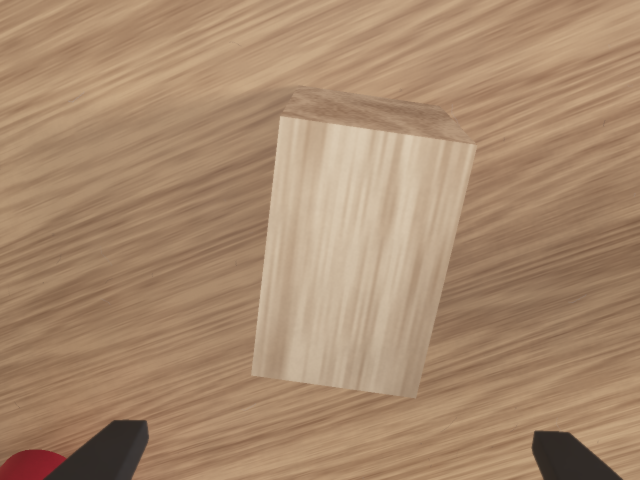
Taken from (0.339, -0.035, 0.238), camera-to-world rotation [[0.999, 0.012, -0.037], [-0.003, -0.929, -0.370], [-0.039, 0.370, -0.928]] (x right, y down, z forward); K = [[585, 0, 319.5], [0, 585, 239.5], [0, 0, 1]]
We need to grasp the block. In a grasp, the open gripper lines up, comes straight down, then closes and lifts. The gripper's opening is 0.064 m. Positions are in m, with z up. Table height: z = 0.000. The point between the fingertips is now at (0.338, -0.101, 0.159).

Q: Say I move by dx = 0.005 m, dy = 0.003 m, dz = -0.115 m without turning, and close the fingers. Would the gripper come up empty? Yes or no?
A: No

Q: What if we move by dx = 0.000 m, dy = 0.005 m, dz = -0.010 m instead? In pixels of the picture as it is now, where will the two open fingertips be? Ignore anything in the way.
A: (162, 370) and (519, 378)

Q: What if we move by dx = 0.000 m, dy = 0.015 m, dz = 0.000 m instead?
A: (137, 353) and (545, 363)
